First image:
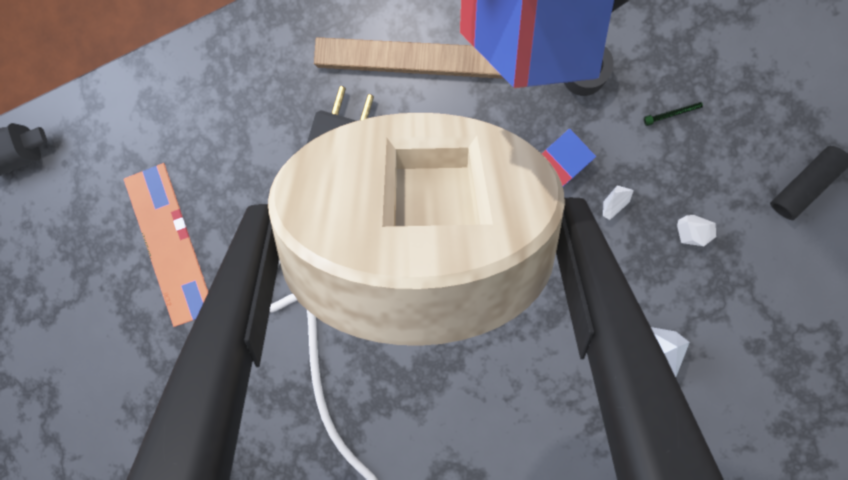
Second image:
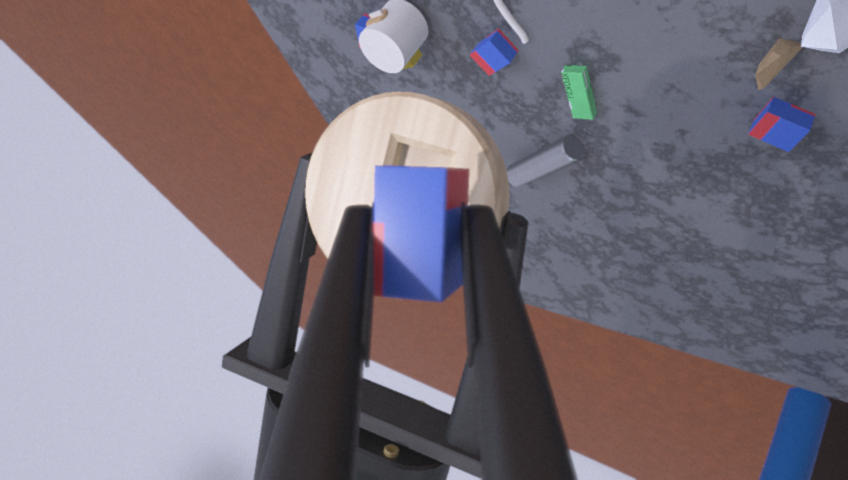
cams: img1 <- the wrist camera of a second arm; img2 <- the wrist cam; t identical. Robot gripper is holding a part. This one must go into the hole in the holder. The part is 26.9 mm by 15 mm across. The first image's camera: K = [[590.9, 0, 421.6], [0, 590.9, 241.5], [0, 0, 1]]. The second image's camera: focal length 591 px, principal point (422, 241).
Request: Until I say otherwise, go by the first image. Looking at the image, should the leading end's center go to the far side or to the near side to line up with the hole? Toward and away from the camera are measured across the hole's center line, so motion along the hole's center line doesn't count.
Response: near side

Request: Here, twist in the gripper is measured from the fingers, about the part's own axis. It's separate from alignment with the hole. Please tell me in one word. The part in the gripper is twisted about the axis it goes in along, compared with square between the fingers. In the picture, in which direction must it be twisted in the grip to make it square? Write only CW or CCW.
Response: CCW

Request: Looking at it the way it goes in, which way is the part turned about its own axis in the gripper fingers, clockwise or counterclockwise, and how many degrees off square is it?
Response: 1.8° clockwise

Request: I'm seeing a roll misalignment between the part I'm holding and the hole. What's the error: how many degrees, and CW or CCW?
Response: 14.3° CCW

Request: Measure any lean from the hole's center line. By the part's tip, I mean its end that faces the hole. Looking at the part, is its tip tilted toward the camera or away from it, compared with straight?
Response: toward

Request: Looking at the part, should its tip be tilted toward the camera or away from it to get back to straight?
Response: away
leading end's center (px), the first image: (523, 55)
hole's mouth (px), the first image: (434, 176)
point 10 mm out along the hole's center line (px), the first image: (434, 133)
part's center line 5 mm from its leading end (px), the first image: (526, 26)
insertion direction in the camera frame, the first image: [0.01, 0.76, 0.65]
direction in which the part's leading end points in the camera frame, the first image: [0.00, 0.79, 0.61]
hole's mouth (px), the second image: (409, 197)
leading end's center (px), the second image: (436, 224)
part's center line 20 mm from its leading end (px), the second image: (412, 232)
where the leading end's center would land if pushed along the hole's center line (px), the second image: (461, 213)
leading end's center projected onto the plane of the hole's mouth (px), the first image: (511, 174)

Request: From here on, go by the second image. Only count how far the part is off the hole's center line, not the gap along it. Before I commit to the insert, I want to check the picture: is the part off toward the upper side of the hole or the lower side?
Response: It's off toward the lower side in the picture.

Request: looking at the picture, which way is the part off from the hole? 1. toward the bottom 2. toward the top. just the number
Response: 1
